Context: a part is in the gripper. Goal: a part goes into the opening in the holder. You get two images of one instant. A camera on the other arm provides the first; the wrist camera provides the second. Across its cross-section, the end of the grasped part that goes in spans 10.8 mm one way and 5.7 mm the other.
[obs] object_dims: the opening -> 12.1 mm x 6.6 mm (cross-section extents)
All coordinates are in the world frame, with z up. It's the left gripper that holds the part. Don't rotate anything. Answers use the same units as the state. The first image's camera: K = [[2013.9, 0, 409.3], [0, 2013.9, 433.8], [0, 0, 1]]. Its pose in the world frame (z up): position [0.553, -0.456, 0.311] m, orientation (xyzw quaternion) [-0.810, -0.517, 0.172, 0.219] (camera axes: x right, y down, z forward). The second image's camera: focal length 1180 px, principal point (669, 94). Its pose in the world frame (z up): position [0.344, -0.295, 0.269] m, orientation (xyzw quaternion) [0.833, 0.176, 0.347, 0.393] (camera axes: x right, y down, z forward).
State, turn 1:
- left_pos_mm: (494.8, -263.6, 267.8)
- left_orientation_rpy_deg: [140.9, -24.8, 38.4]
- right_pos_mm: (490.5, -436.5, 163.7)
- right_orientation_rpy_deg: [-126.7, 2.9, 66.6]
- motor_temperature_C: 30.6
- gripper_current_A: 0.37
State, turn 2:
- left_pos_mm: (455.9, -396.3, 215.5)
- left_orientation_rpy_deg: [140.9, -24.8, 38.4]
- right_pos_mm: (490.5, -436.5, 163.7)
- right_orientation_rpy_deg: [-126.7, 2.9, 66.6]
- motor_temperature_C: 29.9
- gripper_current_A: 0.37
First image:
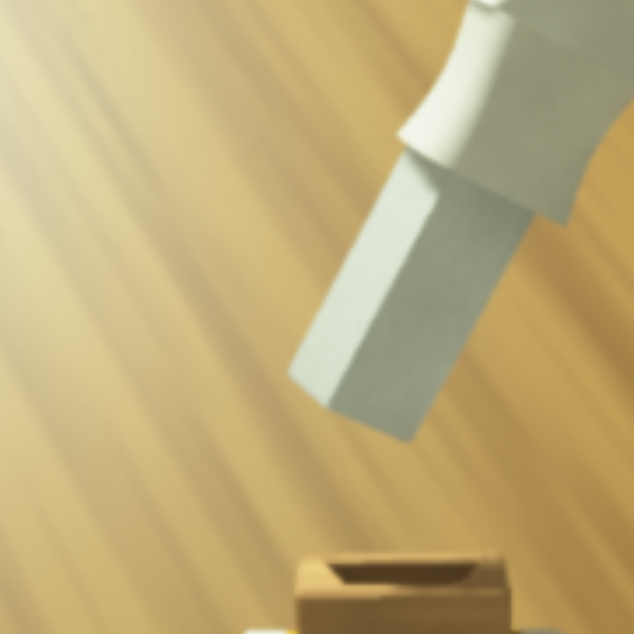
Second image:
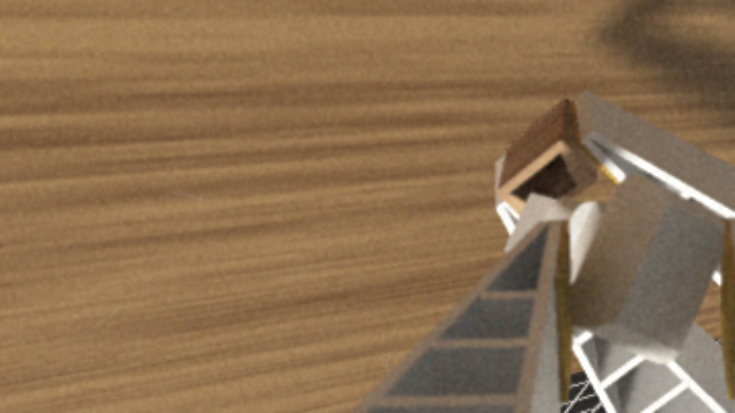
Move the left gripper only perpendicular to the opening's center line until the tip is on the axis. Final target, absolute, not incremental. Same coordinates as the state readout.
(457.0, -393.2, 215.1)

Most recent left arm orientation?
[140.9, -24.8, 38.4]

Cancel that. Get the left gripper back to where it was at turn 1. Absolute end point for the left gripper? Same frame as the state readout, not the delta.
(494.8, -263.6, 267.8)
